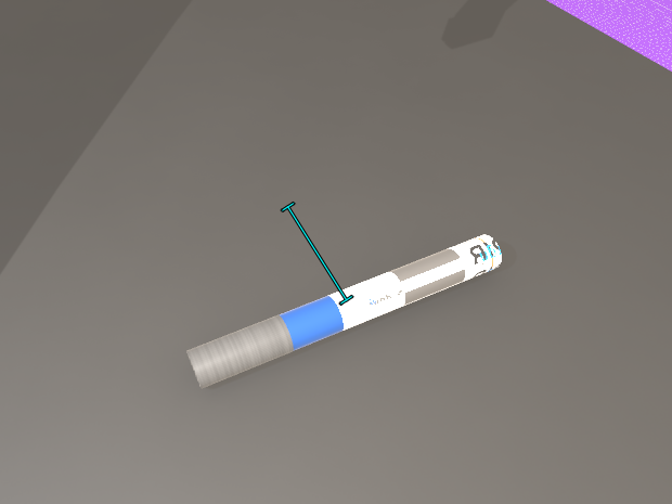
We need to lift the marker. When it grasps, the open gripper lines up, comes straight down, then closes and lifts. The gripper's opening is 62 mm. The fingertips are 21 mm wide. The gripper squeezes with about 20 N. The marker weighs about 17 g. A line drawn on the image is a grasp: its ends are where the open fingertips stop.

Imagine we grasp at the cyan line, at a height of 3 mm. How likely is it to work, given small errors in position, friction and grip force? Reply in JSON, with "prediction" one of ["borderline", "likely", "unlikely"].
{"prediction": "unlikely"}
